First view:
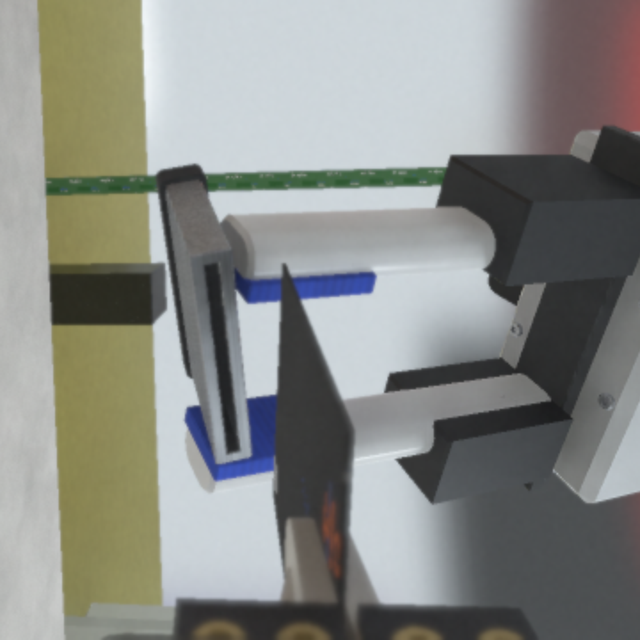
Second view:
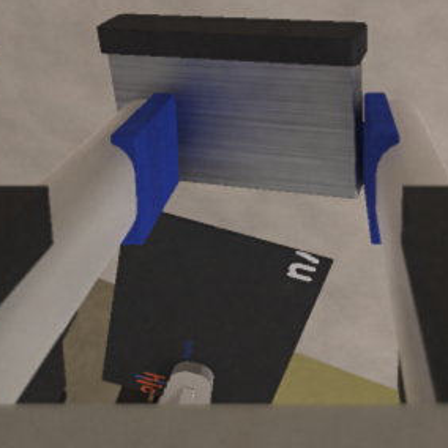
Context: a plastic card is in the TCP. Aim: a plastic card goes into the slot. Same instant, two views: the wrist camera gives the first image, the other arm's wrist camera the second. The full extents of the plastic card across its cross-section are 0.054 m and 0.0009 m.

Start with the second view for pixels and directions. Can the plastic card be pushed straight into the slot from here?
Not yet. Swing the plastic card's tail end 14.6 deg right and 18.0 deg to the near side, pivoting on its tip. Turn it 9.0 deg counterclockwise, as seen from its tail end. Shift the plastic card 4.7 mm right and 9.9 mm to the far side. Then slide it straight in.
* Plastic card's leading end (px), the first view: (279, 380)
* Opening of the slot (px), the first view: (223, 366)
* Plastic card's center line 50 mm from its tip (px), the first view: (303, 495)
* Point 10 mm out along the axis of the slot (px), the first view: (233, 394)
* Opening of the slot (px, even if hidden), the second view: (244, 178)
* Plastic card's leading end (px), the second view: (231, 231)
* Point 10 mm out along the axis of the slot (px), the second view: (247, 211)
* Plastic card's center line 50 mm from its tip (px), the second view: (200, 340)
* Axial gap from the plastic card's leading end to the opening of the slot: 8.9 mm
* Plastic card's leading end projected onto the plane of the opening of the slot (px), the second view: (227, 201)
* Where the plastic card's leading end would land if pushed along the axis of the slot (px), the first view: (268, 356)
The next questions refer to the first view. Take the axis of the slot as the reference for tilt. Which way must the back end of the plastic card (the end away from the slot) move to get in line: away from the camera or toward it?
Away from the camera
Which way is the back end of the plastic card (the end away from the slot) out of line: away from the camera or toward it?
Toward it
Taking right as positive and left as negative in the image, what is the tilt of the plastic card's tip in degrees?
5.1°
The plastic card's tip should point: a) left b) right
a
